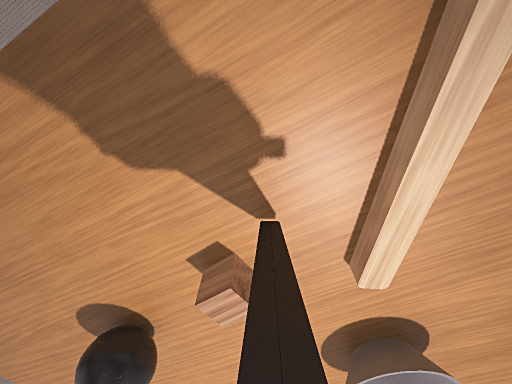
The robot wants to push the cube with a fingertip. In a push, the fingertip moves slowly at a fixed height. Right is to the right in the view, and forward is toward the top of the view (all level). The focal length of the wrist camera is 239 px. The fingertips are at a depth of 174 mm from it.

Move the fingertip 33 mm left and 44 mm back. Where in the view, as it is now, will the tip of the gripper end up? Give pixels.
(227, 265)

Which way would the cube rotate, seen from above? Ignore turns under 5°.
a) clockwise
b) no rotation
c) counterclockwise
c

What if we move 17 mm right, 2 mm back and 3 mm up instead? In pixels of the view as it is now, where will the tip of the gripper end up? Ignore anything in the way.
(293, 227)

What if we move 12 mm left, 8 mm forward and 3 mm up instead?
(252, 216)

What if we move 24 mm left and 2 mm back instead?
(236, 224)

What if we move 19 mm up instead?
(270, 241)
